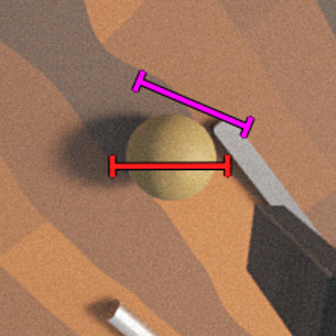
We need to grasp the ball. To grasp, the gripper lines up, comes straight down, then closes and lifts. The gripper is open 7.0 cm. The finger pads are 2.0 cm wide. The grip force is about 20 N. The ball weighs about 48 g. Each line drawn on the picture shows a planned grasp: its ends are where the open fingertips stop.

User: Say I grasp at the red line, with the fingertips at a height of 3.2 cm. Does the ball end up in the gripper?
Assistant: Yes
